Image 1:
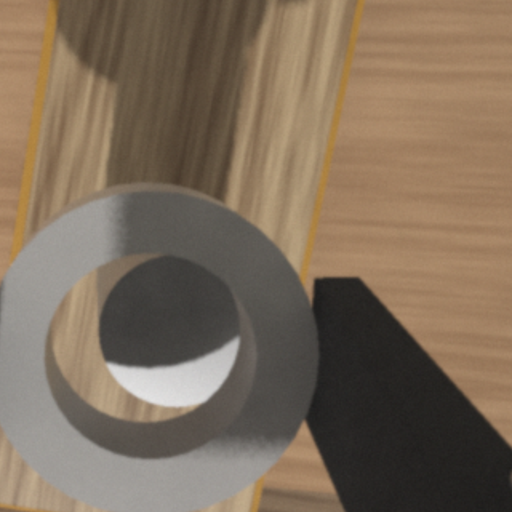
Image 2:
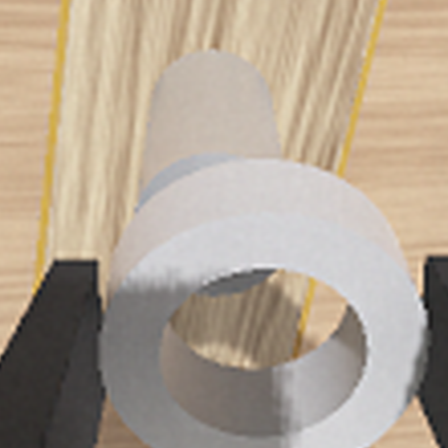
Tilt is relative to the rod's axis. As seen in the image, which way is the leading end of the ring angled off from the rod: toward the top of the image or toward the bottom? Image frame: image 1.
bottom

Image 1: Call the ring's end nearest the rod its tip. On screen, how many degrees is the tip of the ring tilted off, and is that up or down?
2°, down

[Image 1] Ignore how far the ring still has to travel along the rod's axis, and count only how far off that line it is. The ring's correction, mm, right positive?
5.7 mm

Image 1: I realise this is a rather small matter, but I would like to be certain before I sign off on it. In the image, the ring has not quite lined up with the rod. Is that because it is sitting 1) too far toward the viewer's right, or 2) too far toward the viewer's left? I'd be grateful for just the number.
2

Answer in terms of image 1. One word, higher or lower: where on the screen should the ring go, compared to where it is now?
lower
